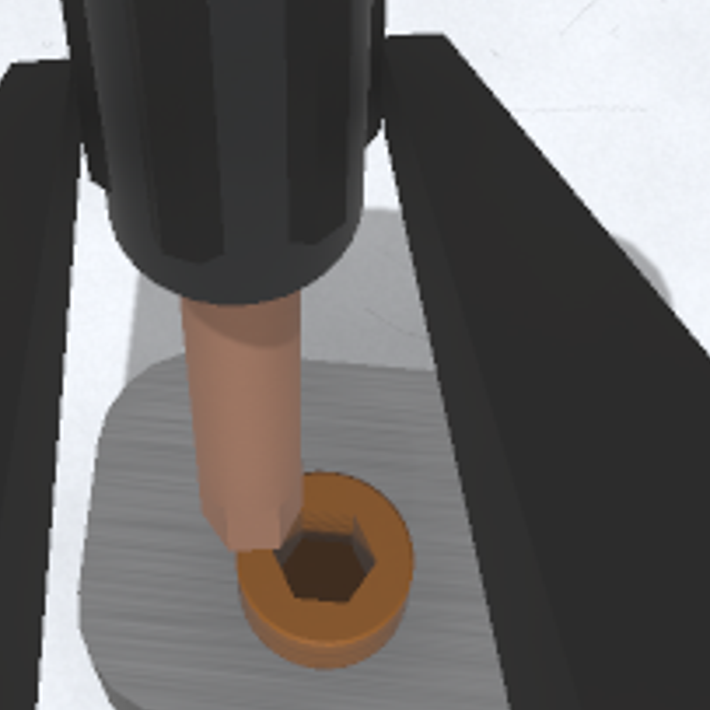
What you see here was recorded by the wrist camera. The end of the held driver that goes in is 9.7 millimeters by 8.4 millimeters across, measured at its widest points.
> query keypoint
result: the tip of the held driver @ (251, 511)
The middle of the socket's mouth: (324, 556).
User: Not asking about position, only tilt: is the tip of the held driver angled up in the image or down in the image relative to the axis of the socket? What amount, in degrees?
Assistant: down, 9°
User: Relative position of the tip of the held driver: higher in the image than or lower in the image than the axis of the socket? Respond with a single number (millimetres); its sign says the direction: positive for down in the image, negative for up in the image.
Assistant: -2.1
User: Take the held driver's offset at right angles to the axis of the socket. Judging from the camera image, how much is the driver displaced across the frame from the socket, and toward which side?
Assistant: 7.0 mm toward the left
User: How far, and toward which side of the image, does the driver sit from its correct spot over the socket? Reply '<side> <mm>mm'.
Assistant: left 7.0mm
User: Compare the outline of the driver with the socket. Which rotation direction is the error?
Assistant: Counterclockwise
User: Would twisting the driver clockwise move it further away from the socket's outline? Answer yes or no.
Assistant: No
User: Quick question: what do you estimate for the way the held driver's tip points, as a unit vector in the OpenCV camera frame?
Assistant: [0.08, 0.57, 0.82]
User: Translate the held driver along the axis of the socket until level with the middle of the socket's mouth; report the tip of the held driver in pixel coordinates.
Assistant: (253, 537)
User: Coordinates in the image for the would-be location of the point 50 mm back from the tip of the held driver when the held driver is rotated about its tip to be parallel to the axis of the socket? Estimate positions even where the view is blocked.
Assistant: (239, 330)
